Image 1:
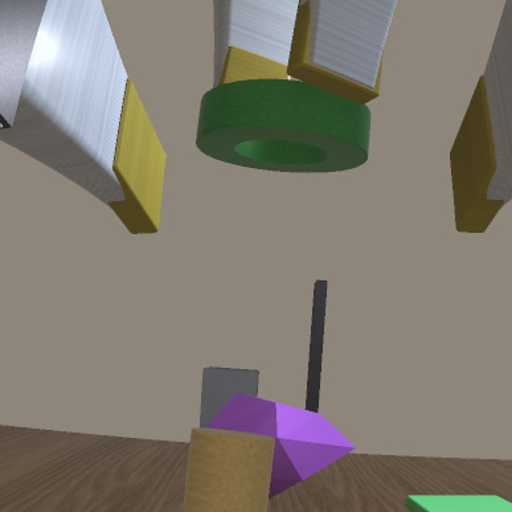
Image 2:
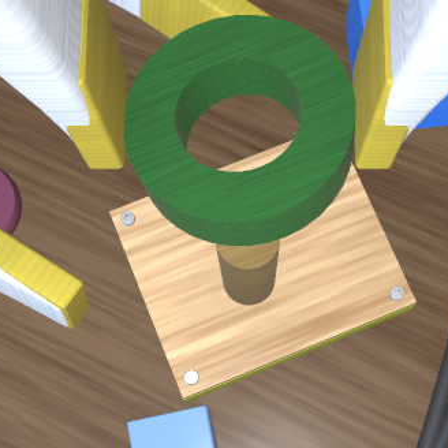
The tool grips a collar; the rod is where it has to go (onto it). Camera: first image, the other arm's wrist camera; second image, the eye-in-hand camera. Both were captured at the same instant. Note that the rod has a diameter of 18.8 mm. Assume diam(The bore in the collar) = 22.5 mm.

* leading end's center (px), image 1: (281, 152)
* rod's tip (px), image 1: (233, 433)
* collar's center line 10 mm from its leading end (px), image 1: (285, 113)
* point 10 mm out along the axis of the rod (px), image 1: (238, 389)
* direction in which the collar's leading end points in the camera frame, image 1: [-0.08, 0.99, 0.09]
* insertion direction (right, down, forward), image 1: [-0.12, 0.99, -0.05]
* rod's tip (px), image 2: (247, 237)
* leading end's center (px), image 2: (244, 146)
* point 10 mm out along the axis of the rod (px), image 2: (247, 226)
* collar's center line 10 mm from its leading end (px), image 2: (238, 116)
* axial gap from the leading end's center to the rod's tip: 67 mm
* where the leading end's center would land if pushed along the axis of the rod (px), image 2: (247, 245)
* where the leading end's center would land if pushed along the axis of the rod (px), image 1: (243, 434)
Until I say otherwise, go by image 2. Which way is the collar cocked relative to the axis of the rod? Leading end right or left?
right
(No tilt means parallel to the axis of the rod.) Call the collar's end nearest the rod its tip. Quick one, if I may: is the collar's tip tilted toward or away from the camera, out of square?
Toward
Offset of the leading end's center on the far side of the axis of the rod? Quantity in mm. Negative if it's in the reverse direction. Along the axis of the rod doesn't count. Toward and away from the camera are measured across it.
-3
